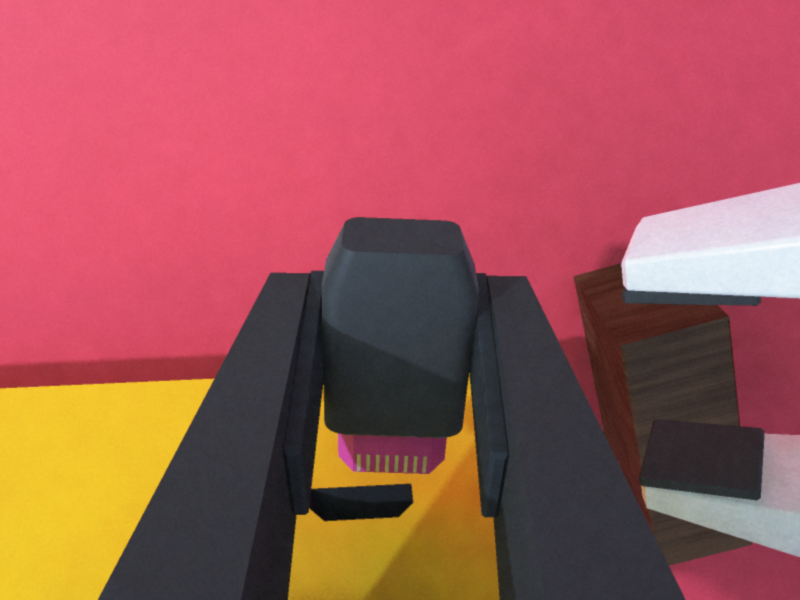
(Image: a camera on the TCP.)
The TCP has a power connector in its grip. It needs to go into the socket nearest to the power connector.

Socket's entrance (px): (361, 502)
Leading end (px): (391, 455)
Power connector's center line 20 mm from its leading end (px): (396, 355)
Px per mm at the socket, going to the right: 6.1
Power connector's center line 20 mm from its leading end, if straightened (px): (388, 343)
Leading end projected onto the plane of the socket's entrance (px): (393, 504)
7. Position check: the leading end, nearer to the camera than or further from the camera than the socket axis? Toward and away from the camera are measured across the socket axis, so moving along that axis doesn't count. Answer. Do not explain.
Nearer
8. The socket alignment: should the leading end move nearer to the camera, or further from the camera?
Further
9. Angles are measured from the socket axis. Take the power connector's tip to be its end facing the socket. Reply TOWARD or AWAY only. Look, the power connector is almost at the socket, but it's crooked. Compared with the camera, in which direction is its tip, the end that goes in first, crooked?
AWAY
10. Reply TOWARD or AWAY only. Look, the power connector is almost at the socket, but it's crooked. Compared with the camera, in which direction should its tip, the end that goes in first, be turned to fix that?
TOWARD
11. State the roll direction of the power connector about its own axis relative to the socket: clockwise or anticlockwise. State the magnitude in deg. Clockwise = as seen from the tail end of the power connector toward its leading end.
3 deg clockwise
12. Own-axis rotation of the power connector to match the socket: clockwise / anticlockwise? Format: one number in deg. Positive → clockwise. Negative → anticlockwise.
-3
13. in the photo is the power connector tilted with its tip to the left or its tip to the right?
left
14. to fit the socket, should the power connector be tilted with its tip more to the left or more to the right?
right
